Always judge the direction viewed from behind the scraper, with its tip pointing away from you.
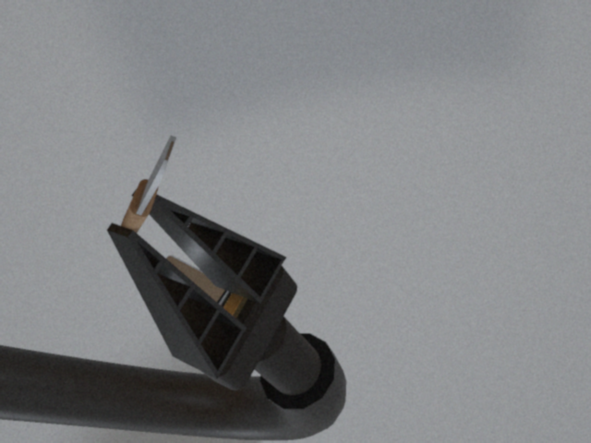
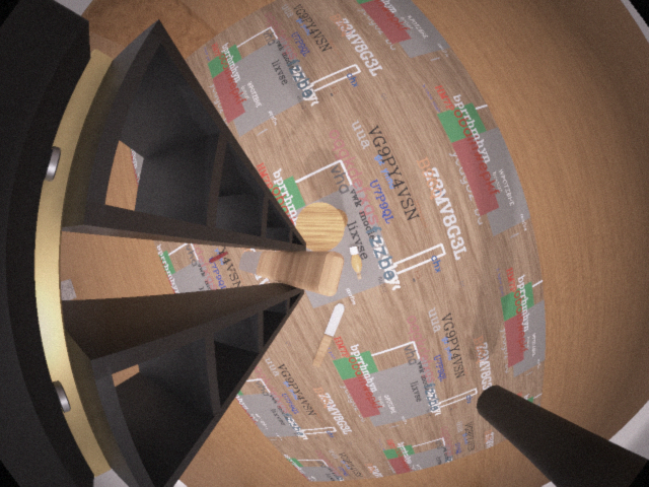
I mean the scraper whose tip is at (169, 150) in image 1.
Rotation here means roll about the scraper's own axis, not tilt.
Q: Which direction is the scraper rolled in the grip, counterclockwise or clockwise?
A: Clockwise
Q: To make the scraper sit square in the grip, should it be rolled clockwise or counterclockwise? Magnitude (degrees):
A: 15° counterclockwise
